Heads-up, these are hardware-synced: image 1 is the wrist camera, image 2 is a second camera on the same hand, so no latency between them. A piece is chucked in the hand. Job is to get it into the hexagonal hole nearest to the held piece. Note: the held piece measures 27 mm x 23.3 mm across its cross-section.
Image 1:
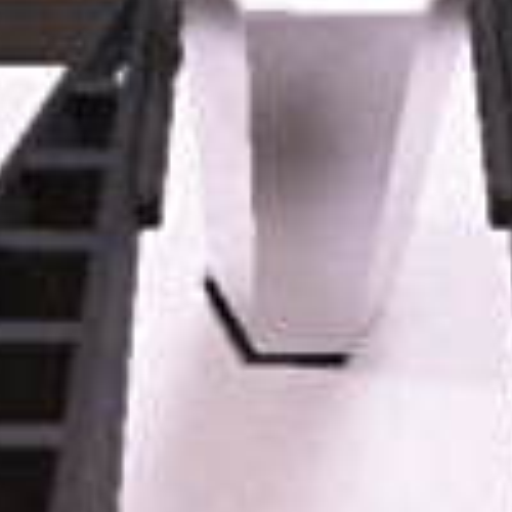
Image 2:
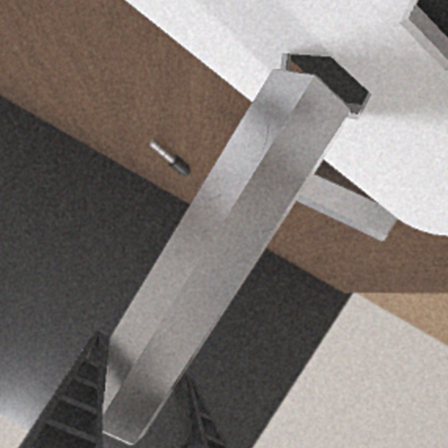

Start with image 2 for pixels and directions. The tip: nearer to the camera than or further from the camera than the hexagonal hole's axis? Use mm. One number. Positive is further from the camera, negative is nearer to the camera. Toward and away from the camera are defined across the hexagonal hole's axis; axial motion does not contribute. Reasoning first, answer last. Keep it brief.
Image 2: tip at (309, 99), hexagonal hole at (321, 87)
Image 1: tip at (305, 276), hexagonal hole at (295, 283)
Let g be the gap along the axis, d the offset away from image 2's camera, and s the offset to the right in image 2
s ≈ -1.4 mm
In image 2 it looks 3.5 mm out along the axis: 0.9 g + 0.43 d = 3.5
In image 1 it looks 0.9 mm out along the axis: 0.26 g + 0.92 d - 0.3 s = 0.9
Solving: g = 4.2 mm, d = -0.7 mm
Answer: -0.7
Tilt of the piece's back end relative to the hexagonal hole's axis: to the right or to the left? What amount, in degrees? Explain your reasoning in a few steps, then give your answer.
Tip at (309, 99)
50 mm back along its center line: (209, 258)
If it were straight, that would be at (215, 261)
The difference has a component of 6.4 px to the left
At about 3.39 px/mm, that's 6.4 / 3.39 = 1.9 mm
Its back end leans asin(1.9 / 50) = 2° that way, so its tip points to the right
Answer: left, 2°
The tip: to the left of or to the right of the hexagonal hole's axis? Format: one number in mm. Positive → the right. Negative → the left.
-1.4
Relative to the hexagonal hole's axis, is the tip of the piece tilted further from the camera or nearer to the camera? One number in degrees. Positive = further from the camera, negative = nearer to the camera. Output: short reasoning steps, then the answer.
If it were straight, the piece would be seen about 66° from end-on
It's seen about 66° from end-on
Its back end leans 66 - 66 = 0°
Answer: 0
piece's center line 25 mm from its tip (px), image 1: (309, 221)
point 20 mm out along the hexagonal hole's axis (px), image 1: (292, 245)
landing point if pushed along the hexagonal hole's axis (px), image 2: (318, 84)
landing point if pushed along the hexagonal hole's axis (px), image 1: (305, 284)
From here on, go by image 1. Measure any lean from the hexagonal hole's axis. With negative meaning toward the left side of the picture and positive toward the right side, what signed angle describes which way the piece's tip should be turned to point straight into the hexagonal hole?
+2°
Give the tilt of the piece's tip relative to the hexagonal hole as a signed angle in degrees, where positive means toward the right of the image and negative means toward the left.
-2°
